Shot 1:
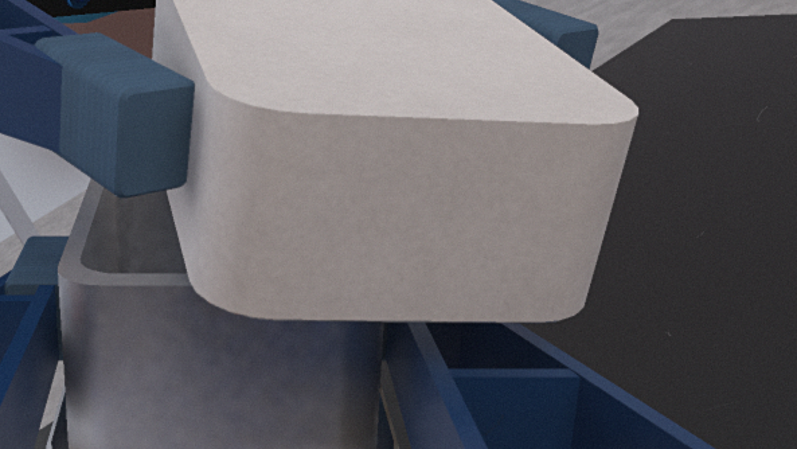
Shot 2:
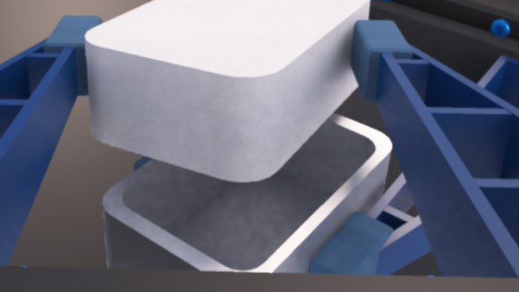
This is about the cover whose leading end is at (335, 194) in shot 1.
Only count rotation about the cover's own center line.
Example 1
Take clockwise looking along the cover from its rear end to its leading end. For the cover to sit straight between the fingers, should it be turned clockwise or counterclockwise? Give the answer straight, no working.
counterclockwise
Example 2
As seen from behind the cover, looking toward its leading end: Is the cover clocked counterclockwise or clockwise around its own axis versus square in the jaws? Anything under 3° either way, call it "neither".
clockwise
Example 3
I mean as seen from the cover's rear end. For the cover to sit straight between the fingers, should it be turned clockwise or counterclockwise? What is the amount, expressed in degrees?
28° counterclockwise
